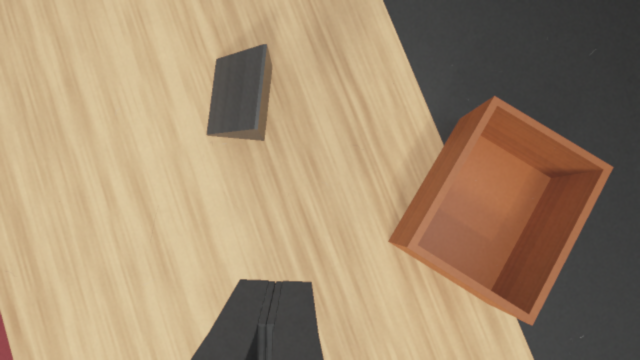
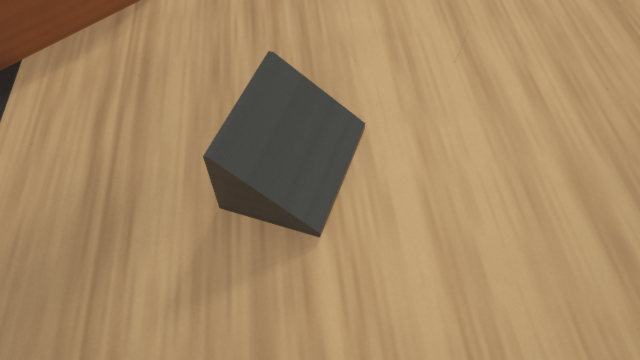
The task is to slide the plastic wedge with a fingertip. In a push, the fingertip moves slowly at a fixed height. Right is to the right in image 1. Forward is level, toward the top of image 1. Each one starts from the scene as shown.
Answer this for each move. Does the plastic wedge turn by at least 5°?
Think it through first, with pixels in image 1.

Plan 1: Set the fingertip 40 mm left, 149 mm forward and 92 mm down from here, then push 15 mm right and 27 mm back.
Center of mass: (245, 95)
Path: (232, 33) to (254, 73)
Looking along the push, its line passes 12 mm left of the center of mass.
Pushing on the left turns it clockwise.
Answer: Yes

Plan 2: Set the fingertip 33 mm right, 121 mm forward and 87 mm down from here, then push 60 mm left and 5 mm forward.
Center of mass: (245, 95)
Path: (344, 71) to (248, 62)
Looking along the push, its line passes 19 mm right of the center of mass.
Pushing on the right turns it counterclockwise.
Answer: Yes
